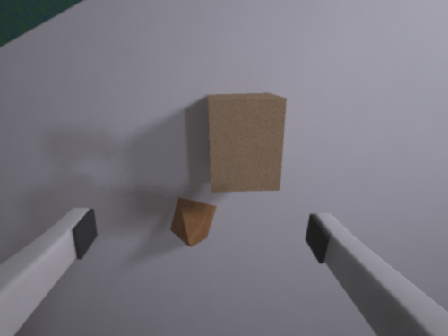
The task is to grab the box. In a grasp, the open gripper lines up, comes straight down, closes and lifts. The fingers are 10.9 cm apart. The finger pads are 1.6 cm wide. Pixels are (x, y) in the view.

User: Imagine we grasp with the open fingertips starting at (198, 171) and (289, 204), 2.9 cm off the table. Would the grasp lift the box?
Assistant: No
